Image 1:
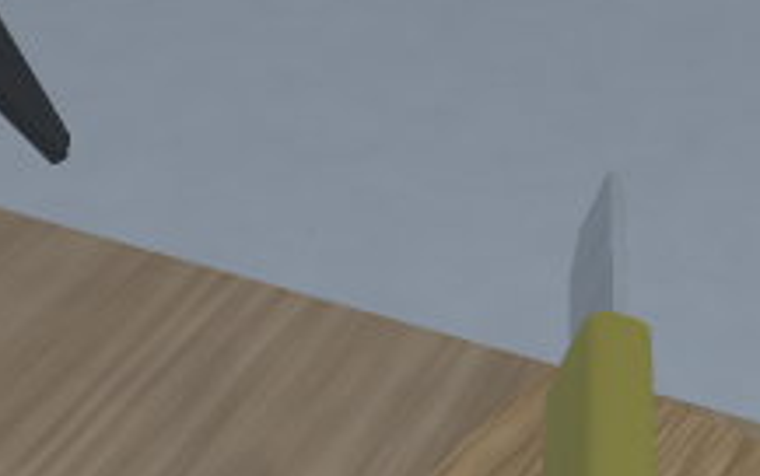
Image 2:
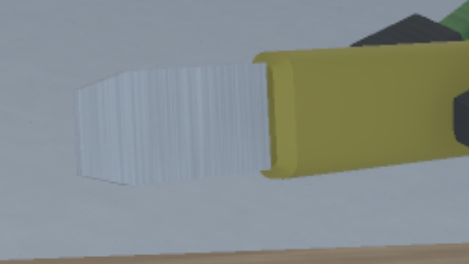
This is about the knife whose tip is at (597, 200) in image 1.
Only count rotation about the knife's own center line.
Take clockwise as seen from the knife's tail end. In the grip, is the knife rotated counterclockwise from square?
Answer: No
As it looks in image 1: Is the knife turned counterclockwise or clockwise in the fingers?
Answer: Clockwise
